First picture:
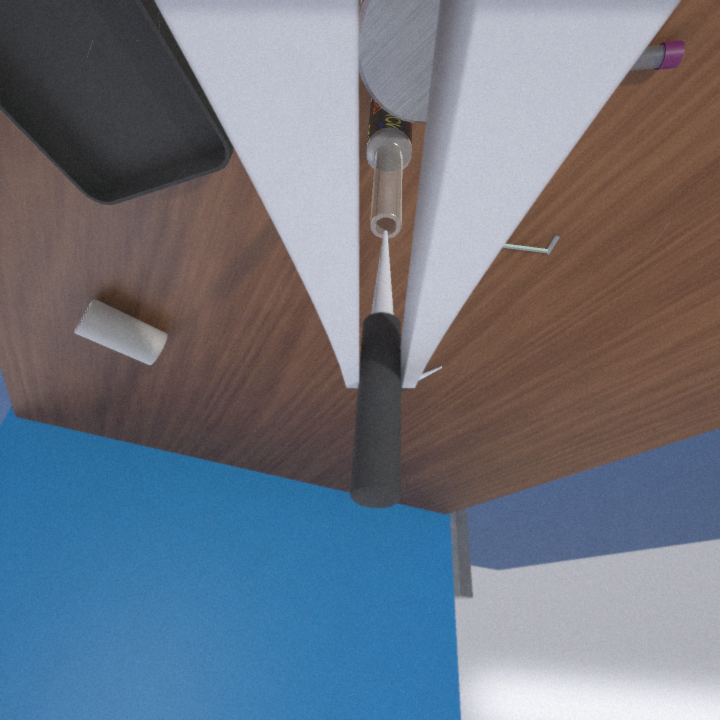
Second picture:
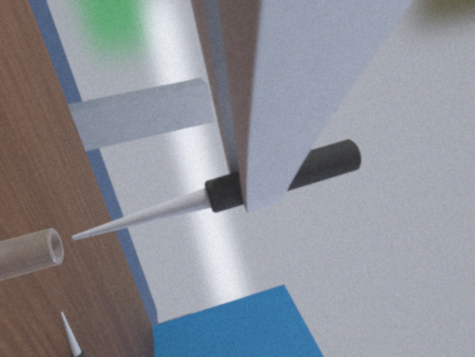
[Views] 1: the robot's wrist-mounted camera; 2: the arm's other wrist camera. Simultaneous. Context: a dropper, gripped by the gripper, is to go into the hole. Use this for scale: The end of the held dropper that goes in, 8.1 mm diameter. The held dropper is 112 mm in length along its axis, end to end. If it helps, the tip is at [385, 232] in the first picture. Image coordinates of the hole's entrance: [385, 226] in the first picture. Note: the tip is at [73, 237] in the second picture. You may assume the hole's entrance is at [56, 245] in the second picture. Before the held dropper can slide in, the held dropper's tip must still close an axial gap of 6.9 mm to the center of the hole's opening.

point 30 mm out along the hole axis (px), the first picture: [383, 277]
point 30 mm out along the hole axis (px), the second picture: [138, 224]
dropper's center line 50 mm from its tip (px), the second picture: [206, 198]
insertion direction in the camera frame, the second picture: [-0.96, 0.24, -0.17]
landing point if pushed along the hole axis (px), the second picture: [53, 243]
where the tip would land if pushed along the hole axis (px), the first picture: [385, 221]
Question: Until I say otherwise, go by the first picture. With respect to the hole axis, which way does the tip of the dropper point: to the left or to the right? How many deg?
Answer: left, 0.1°
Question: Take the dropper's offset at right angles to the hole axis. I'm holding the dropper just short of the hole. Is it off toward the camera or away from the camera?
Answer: It's off toward the camera.
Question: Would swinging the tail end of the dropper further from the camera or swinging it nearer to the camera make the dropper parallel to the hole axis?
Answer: further
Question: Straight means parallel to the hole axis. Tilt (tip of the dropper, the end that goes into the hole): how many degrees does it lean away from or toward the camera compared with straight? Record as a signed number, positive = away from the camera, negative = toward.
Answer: 3.6°
